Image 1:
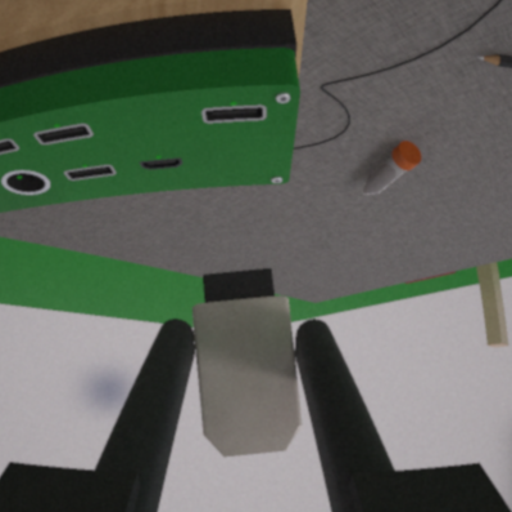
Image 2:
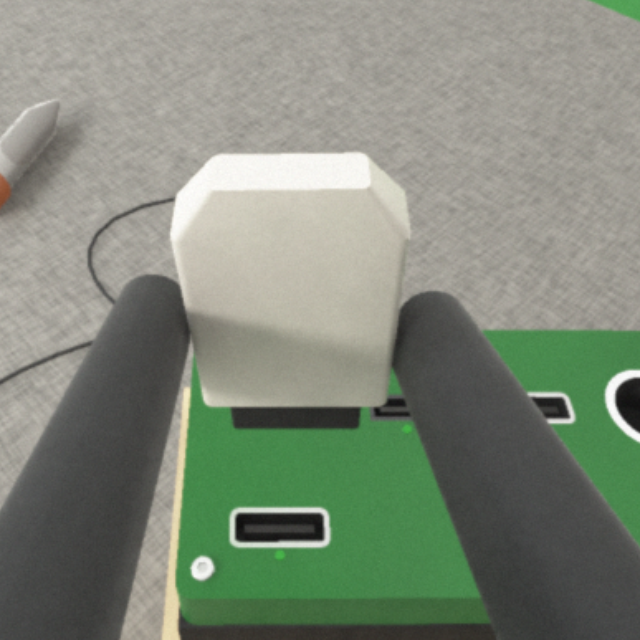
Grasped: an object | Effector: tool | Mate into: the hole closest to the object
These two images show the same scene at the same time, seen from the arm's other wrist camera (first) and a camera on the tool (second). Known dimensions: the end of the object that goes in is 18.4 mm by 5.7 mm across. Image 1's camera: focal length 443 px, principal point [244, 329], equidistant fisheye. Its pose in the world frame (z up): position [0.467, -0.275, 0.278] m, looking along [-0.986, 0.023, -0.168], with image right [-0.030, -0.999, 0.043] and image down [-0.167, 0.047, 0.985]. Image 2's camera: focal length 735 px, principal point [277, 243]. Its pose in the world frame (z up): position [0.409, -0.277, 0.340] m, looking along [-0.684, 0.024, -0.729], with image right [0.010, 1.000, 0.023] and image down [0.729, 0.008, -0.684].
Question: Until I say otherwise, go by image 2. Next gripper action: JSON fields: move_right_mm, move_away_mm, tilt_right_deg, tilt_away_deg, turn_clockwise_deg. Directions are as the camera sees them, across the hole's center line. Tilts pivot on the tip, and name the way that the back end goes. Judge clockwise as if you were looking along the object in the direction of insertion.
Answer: {"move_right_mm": -1.4, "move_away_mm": 6.1, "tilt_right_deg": 3, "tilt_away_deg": 0, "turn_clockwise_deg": -2}
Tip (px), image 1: [237, 273]
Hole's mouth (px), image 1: [234, 114]
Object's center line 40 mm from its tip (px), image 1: [252, 425]
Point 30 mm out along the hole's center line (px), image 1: [237, 192]
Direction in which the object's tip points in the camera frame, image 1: [-0.10, -0.98, 0.17]
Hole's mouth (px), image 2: [279, 527]
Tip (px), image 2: [295, 412]
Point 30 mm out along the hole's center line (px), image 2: [283, 460]
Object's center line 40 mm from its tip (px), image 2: [290, 221]
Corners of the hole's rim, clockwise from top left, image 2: [235, 512], [323, 512], [325, 542], [234, 542]
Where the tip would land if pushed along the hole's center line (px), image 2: [284, 557]
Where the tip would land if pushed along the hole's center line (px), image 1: [230, 102]
